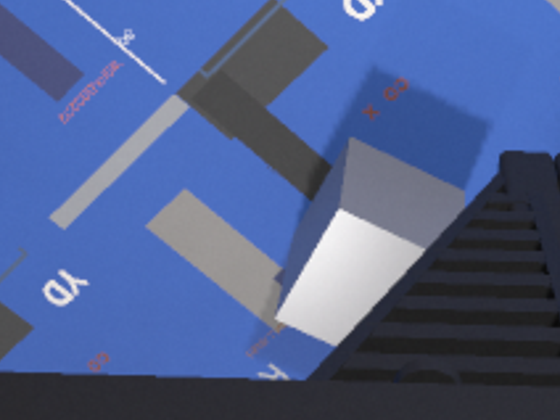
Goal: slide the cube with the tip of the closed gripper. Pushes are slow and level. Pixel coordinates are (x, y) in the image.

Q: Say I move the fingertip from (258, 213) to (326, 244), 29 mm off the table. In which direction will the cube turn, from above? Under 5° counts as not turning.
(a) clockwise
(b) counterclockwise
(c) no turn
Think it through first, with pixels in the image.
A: In the image, it goes mostly right.
The center of mass is at (374, 251). Projected to the push's height, it's at (373, 266).
The push's line passes through the center of mass.
Pushing right, through the center of mass, slides it with almost no turn.
Answer: c
